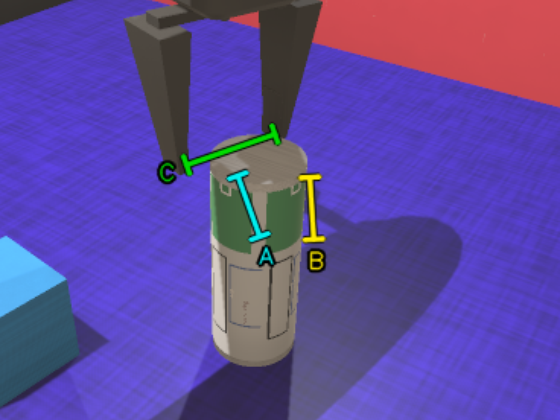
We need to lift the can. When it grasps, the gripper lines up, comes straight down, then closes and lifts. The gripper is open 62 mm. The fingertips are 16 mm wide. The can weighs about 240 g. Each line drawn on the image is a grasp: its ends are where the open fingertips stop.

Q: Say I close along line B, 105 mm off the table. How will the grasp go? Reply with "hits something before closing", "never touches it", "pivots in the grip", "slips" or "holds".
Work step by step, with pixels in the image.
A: Open fingertips: (313, 239) and (309, 177)
Way in: clear.
The fingers overlap it by 29 mm from their tips.
They meet a corner or a slope.
That's too steep for friction to hold.
Answer: slips
